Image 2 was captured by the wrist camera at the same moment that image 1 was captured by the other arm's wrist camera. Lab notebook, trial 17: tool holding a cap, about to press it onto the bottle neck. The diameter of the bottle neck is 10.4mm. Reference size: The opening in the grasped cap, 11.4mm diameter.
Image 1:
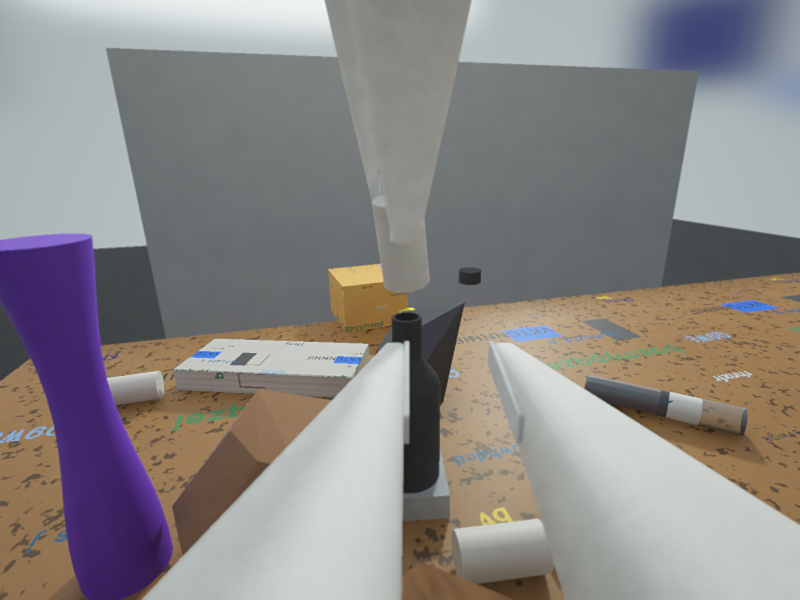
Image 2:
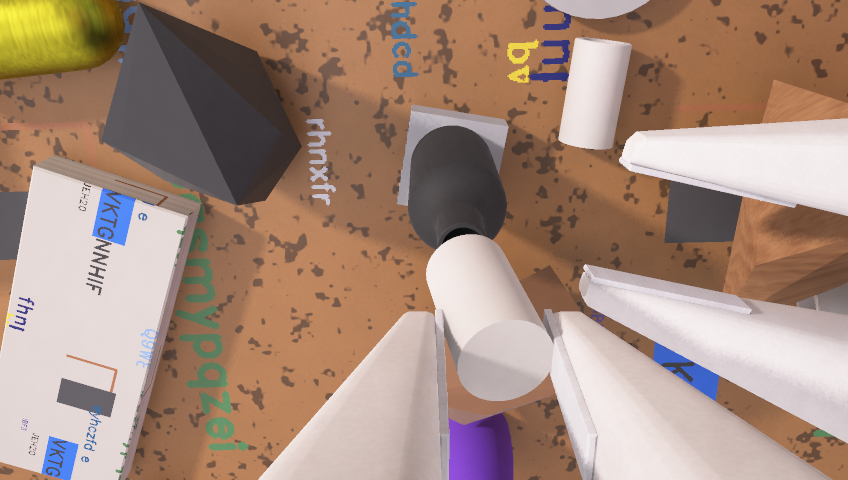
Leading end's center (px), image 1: x=406, y=282
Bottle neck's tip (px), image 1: x=406, y=316
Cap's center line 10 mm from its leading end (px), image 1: x=403, y=254
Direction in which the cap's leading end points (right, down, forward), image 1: [0.10, 0.87, 0.49]
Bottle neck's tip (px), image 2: x=462, y=247
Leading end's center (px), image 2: x=466, y=270
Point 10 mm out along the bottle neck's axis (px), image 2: x=465, y=266
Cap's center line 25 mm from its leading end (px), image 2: x=500, y=349
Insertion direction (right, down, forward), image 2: [0.00, -0.35, 0.94]
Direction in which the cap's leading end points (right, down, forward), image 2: [-0.17, -0.46, 0.87]
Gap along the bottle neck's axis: 12 mm
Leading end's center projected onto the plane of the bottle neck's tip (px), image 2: x=462, y=246
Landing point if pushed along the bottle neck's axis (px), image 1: x=407, y=316

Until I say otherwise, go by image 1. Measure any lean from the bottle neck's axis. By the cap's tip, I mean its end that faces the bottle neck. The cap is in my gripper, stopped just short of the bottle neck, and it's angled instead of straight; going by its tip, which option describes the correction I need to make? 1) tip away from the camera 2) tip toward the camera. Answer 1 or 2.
2

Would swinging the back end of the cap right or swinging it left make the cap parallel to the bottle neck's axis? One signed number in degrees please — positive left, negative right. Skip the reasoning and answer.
-5

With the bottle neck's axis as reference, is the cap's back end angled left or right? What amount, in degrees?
Left, 5°
